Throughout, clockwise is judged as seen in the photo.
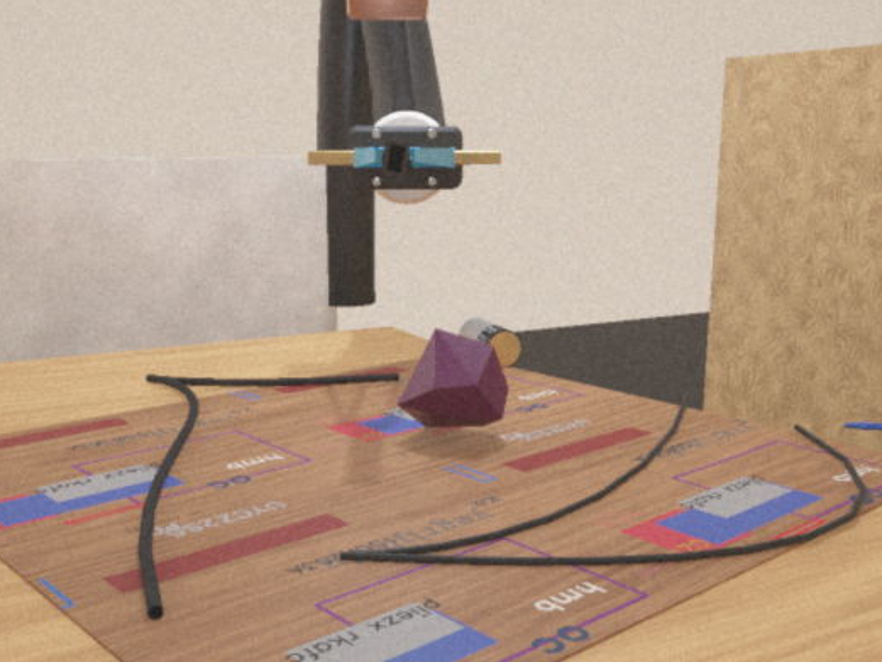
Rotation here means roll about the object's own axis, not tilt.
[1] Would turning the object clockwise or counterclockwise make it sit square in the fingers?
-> counterclockwise

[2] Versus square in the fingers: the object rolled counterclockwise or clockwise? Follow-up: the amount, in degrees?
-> clockwise, 9 degrees
